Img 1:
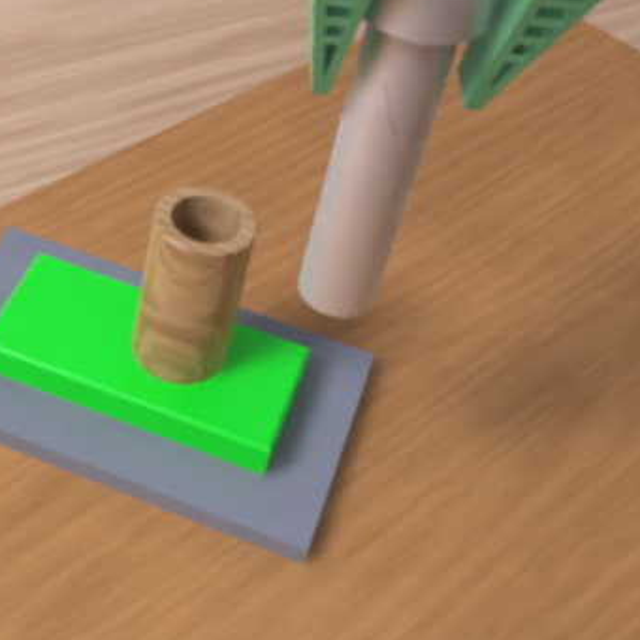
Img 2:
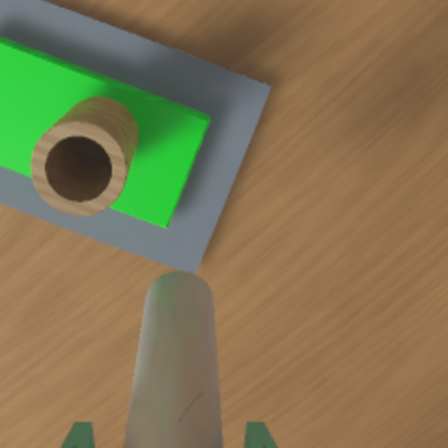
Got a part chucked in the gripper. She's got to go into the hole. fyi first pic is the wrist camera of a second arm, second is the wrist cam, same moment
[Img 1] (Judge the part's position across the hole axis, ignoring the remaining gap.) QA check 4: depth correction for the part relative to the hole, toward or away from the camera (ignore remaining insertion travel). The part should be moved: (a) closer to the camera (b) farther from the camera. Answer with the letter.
b
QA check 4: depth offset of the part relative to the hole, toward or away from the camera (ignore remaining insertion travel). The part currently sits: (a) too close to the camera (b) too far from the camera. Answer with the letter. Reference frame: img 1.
a
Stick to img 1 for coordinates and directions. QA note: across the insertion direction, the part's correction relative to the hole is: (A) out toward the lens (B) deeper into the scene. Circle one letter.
B
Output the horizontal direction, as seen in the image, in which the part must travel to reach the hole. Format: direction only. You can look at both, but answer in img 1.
left
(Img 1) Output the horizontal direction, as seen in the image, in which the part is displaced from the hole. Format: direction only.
right
